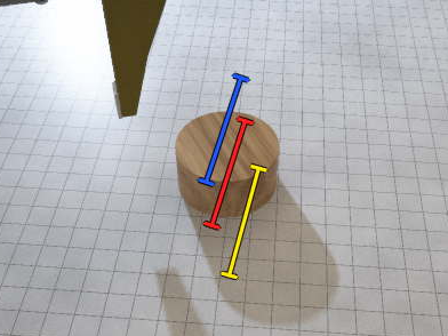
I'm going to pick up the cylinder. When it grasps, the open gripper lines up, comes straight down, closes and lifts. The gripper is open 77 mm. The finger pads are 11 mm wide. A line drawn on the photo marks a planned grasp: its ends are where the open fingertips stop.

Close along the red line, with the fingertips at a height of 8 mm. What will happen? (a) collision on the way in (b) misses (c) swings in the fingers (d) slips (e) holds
e
